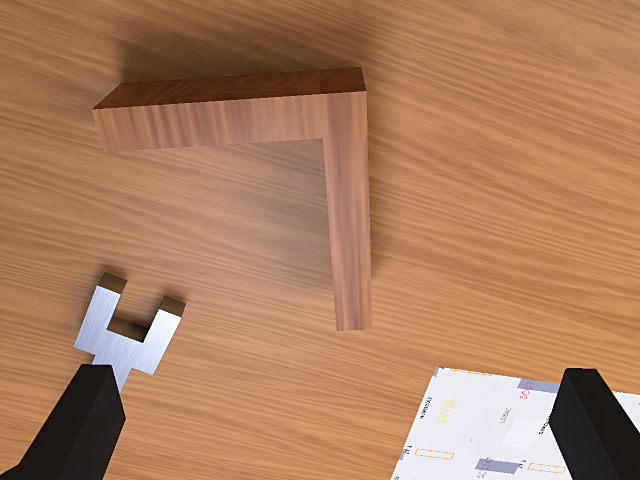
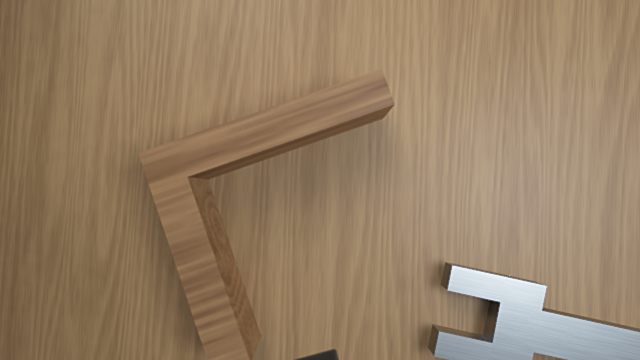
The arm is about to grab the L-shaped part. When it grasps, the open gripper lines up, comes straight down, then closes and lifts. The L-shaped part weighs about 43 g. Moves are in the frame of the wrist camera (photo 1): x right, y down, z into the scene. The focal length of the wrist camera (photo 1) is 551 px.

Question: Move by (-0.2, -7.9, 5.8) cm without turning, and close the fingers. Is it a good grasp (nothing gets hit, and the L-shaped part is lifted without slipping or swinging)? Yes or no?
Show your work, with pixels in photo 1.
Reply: Open fingertips: (176, 112) and (477, 114)
Their height above the table: 1.8 cm
Way in: a finger hits the L-shaped part at (165, 103).
Answer: No
